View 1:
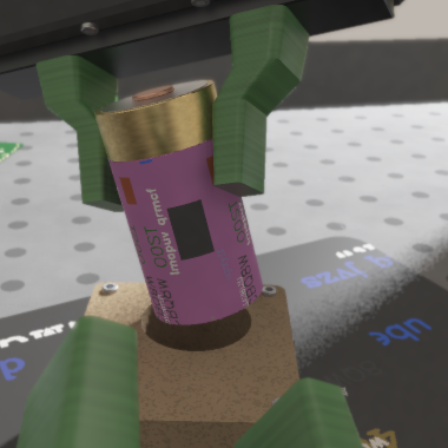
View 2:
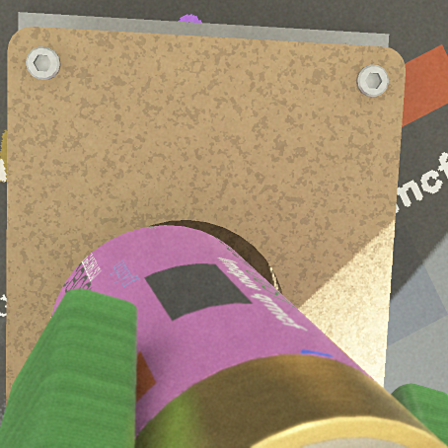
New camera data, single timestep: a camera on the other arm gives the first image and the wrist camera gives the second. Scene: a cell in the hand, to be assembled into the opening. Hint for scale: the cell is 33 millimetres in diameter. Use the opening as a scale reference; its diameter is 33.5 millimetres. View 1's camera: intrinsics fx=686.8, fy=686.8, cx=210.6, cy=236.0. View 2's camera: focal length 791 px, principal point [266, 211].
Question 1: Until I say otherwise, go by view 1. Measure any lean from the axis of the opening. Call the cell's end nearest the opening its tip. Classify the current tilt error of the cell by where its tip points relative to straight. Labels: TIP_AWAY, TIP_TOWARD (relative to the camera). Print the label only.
TIP_TOWARD

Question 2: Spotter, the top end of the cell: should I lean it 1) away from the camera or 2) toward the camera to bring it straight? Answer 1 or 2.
2

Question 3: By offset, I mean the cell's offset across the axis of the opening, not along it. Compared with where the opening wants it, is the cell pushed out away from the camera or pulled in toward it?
Pulled in

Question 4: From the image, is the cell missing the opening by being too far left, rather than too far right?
No

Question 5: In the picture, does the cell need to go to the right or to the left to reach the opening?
It needs to go to the left.

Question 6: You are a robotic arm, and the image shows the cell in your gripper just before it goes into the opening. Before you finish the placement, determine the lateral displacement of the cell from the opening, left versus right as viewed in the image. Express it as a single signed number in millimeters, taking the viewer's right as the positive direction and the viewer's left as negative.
+3.7 mm

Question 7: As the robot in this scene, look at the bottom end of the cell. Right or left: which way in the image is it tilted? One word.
right
